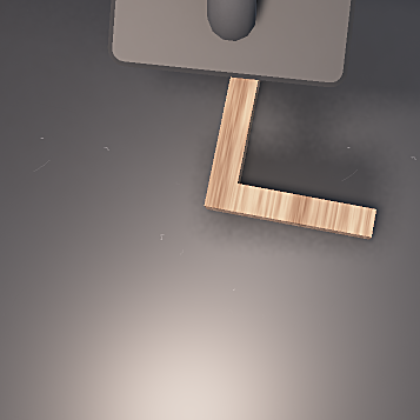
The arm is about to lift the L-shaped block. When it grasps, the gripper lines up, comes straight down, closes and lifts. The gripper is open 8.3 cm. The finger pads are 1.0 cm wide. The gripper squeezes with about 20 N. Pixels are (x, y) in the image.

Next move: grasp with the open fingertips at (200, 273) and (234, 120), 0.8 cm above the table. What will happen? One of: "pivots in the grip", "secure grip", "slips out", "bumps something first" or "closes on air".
bumps something first
